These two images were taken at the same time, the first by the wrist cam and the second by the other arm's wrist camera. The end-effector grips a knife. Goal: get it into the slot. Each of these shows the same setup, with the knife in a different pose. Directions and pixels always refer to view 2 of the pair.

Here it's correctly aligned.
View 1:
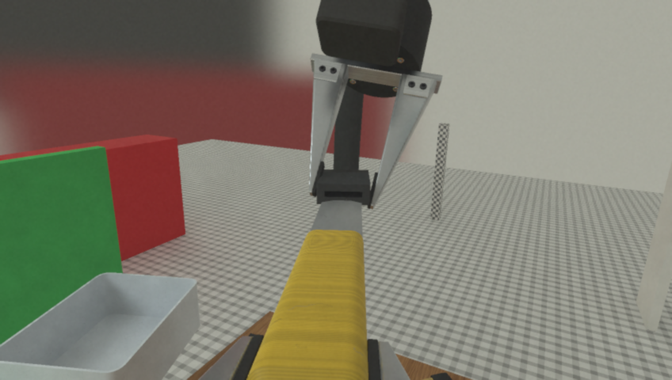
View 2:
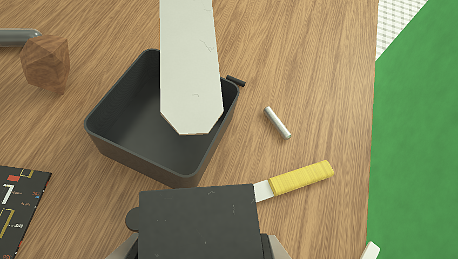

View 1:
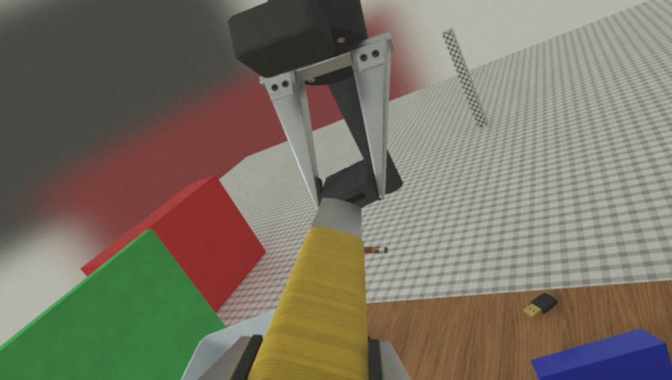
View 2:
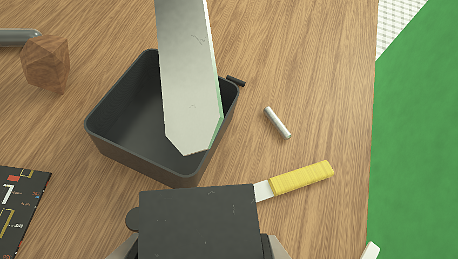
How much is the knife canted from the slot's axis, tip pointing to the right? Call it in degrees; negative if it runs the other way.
3
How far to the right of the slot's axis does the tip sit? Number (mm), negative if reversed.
0
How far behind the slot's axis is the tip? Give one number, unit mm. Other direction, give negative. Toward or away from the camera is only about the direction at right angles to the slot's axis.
-5
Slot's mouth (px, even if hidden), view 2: (197, 191)
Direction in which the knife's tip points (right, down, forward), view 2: [0.15, 0.95, -0.28]
